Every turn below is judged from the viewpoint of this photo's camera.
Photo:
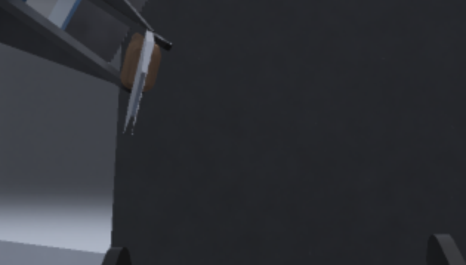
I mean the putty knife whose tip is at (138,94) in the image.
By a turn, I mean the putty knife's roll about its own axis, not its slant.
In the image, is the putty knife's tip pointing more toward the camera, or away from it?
Toward

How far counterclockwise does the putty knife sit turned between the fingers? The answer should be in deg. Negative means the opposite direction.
17.4

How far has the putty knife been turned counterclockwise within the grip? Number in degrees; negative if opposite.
17.4
